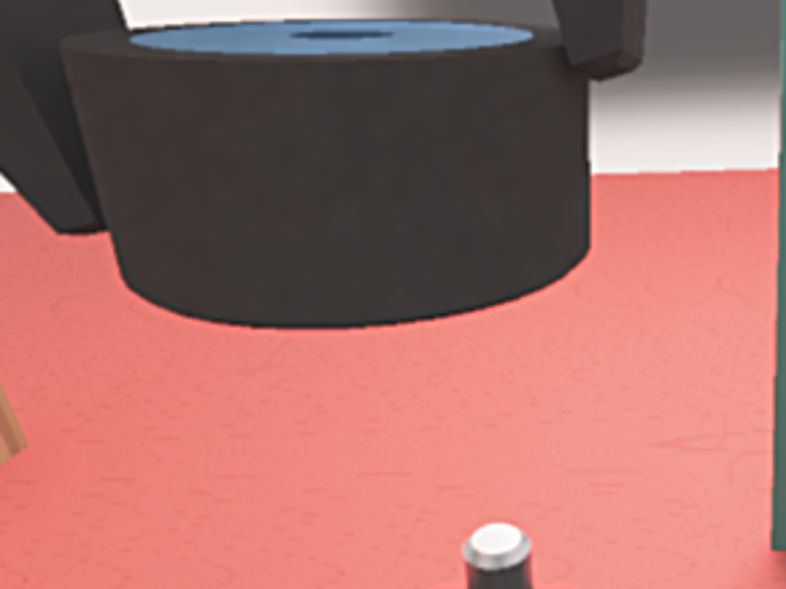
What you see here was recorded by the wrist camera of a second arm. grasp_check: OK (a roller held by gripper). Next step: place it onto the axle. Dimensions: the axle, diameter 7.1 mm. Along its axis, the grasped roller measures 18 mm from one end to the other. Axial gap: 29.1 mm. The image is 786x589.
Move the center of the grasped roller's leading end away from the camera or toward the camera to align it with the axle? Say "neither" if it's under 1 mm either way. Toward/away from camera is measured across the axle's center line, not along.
toward

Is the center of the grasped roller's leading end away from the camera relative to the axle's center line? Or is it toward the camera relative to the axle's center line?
away

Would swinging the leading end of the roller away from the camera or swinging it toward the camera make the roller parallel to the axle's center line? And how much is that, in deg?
away, 3°

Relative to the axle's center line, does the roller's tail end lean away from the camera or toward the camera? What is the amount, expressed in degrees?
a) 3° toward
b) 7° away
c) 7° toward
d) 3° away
d
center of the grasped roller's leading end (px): (370, 253)
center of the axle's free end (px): (495, 538)
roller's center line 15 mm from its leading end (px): (347, 75)
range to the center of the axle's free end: 9.5 cm
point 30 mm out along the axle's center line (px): (467, 259)
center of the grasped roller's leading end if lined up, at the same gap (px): (468, 269)
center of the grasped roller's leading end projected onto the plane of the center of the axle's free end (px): (411, 515)
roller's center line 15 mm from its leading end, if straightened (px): (343, 77)
